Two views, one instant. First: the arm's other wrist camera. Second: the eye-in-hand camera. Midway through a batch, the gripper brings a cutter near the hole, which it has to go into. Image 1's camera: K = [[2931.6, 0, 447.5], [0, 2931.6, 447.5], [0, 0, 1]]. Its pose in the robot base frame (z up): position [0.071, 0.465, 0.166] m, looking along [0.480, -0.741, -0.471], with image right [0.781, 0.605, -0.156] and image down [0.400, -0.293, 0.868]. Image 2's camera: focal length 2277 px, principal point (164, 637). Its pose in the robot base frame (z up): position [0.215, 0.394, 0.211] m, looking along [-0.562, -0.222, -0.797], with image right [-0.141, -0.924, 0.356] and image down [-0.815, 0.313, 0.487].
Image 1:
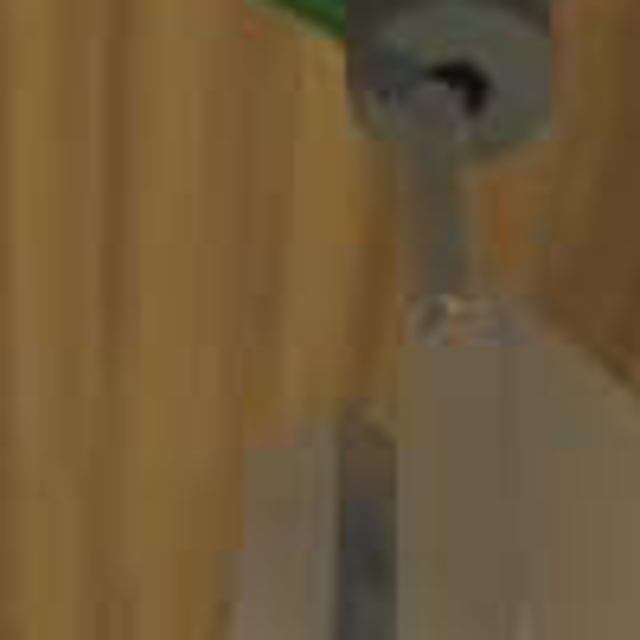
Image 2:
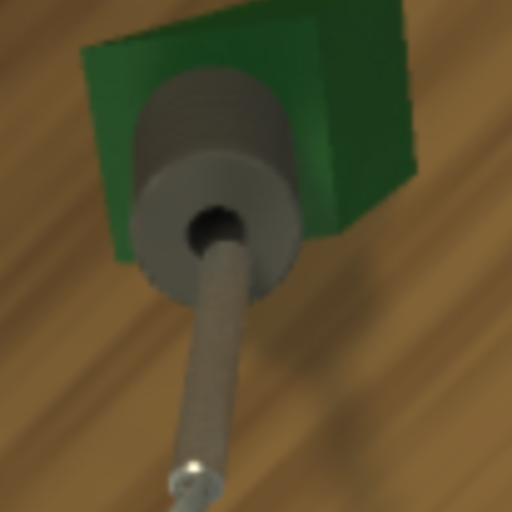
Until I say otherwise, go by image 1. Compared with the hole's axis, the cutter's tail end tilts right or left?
Left

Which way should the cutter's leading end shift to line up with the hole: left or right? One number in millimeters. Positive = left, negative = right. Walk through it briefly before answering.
Leading end at (433, 106), hole at (454, 90)
Gap along the axis ≈ 1.6 mm
Pushed straight in, it lands at (431, 88)
Its miss has a component of 22.7 px left
Scale that way ≈ 17.12 px/mm
Offset = 22.7 / 17.12 = 1.3 mm
So: -1.3

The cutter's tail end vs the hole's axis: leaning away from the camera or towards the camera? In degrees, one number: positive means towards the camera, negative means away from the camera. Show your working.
Leading end at (433, 106)
20 mm back along its center line: (441, 279)
If it were straight, that would be at (459, 340)
The difference has a component of 57.0 px towards the camera
At about 14.01 px/mm, that's 57.0 / 14.01 = 4.1 mm
Its tail end leans asin(4.1 / 20) = 12° that way, so its leading end points away from the camera
So: +12
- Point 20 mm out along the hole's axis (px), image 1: (482, 321)
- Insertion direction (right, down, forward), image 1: [-0.07, -0.70, 0.71]
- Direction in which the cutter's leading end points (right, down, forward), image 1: [-0.02, -0.55, 0.83]
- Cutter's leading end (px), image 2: (228, 258)
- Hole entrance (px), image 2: (216, 234)
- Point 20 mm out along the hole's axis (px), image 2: (222, 365)
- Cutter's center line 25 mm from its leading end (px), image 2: (195, 488)
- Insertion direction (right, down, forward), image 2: [0.00, -0.57, 0.82]
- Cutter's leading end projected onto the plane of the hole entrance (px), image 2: (227, 248)

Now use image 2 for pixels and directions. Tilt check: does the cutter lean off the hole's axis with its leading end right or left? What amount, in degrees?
Right, 7 degrees
